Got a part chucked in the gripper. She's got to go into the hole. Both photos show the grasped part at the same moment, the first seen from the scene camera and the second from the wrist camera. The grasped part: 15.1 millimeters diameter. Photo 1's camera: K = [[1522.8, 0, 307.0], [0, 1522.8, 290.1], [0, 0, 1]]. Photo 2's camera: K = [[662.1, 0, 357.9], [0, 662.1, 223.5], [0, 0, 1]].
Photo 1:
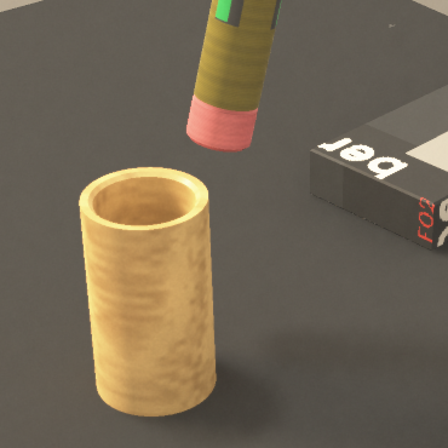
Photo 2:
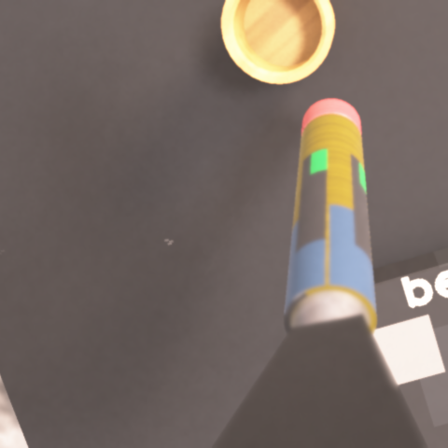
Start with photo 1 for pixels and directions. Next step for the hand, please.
Tilt the part's back end 13° left and 6° closer to the camera, pivoting on its leading end. Shift the part 17 mm left and 22 mm closer to the camera. Then push it straight in.

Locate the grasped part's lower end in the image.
(217, 140)

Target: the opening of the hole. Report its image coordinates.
(144, 197)

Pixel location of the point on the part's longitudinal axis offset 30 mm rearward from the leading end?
(243, 16)

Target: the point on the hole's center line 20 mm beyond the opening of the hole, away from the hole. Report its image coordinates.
(138, 115)

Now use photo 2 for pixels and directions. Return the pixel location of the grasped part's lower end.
(331, 124)

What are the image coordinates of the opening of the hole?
(277, 27)

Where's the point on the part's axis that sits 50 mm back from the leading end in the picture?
(331, 227)

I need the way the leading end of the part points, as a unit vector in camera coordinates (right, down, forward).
[-0.03, -0.54, 0.84]

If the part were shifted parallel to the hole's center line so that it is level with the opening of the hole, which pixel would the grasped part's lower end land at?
(331, 123)

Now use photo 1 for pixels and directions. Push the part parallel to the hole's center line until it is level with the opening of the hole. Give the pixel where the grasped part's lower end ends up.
(217, 147)
